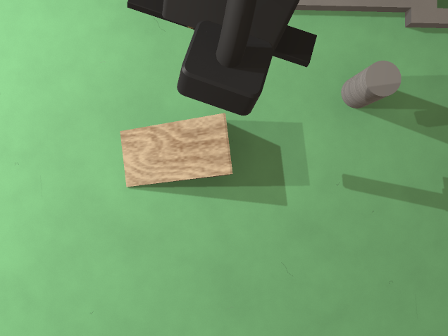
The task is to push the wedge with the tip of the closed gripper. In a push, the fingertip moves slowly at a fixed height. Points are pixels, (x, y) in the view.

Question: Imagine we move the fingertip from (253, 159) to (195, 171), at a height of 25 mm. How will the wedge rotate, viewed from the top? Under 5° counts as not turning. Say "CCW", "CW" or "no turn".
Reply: CW
